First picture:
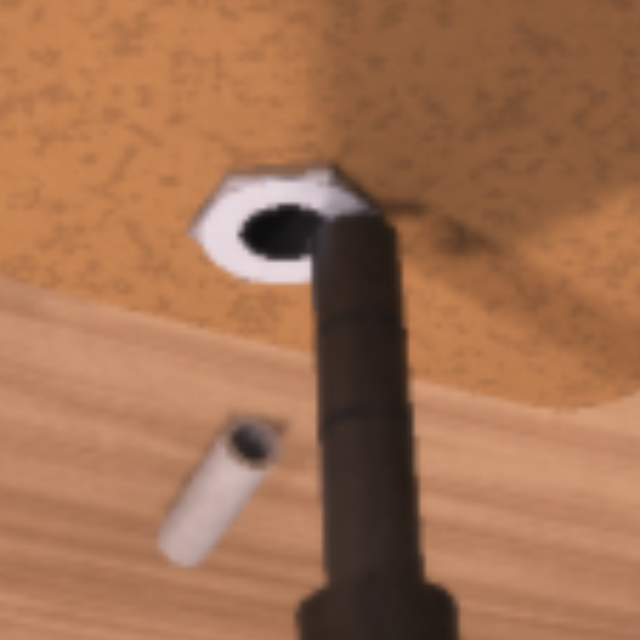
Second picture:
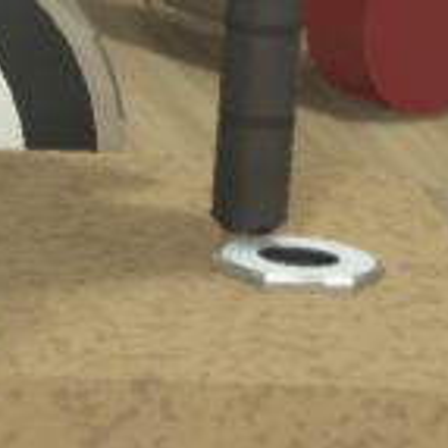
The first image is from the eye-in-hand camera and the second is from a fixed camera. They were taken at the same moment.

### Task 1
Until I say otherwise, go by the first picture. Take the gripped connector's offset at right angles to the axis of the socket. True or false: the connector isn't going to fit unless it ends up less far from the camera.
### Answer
False
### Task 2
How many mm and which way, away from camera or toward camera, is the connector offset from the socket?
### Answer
1.7 mm toward the camera.
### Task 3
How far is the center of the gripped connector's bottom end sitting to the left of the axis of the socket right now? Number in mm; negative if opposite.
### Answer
-4.8
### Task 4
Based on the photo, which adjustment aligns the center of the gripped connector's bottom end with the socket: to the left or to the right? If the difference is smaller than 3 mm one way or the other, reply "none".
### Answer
Left
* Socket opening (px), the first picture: (286, 233)
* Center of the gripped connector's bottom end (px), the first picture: (353, 229)
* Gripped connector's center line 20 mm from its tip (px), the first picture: (368, 474)
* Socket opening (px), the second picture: (298, 257)
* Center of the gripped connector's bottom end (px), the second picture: (248, 229)
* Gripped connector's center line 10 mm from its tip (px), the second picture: (257, 108)
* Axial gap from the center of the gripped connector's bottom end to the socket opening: 1.3 mm
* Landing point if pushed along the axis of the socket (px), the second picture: (247, 244)
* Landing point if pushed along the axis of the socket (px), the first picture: (352, 215)
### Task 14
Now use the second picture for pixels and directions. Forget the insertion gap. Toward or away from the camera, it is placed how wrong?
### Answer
Too far away from the camera
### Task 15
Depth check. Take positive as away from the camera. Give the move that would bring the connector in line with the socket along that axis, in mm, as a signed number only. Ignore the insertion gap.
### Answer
-2.8
